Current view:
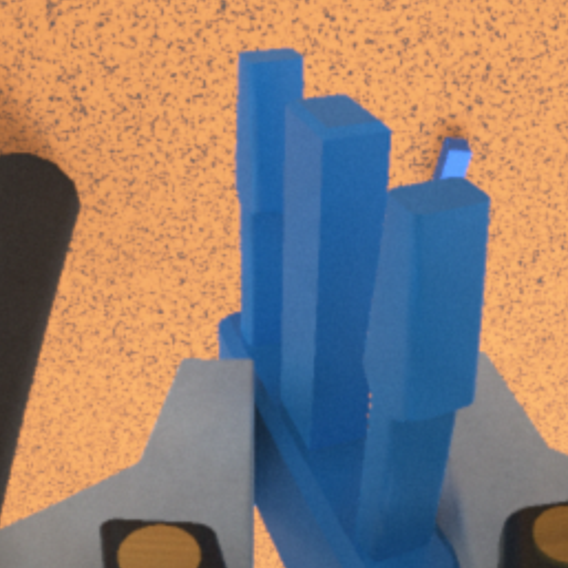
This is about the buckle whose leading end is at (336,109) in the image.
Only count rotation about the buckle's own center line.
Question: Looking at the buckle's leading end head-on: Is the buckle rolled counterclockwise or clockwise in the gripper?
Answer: counterclockwise

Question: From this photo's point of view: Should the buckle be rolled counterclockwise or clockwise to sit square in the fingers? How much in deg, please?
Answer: 18° clockwise

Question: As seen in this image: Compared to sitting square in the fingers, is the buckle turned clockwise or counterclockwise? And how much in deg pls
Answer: 18° counterclockwise
